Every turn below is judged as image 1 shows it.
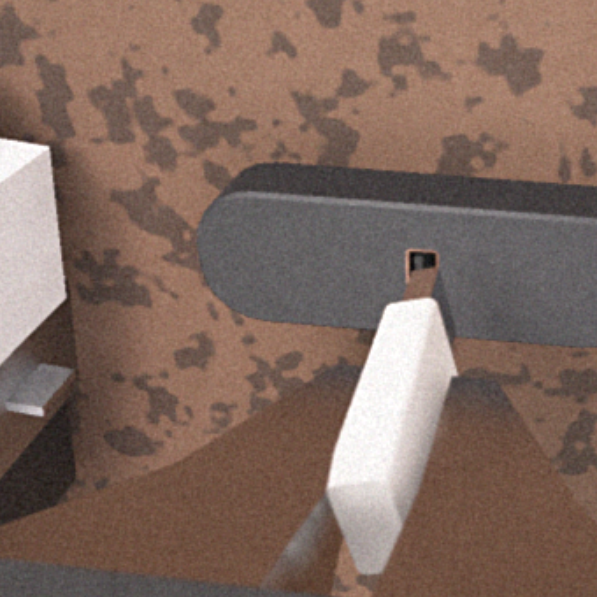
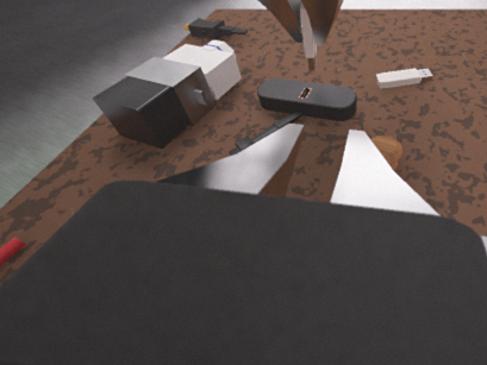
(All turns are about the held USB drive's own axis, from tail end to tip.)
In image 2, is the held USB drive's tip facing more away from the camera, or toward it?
Away
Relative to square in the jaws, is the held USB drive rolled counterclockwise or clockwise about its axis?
Counterclockwise
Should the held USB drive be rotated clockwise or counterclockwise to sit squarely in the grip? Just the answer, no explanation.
Clockwise
